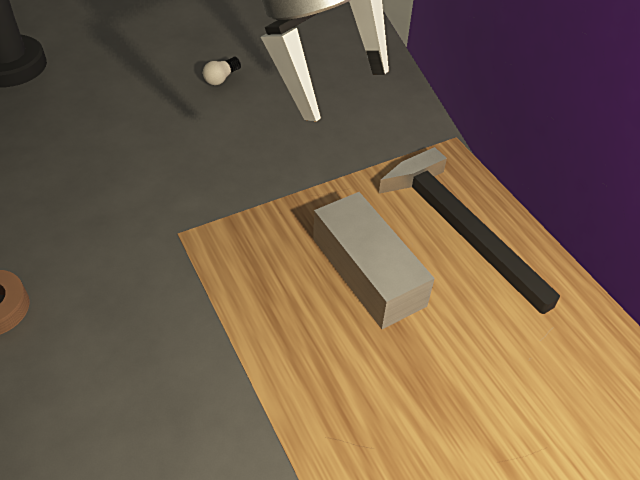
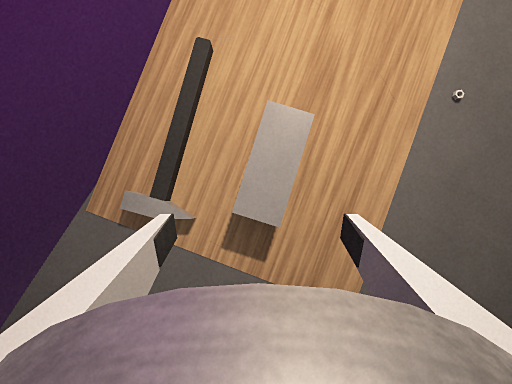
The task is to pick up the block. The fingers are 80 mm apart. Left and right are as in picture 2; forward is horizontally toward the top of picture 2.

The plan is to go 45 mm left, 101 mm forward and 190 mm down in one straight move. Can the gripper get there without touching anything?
No
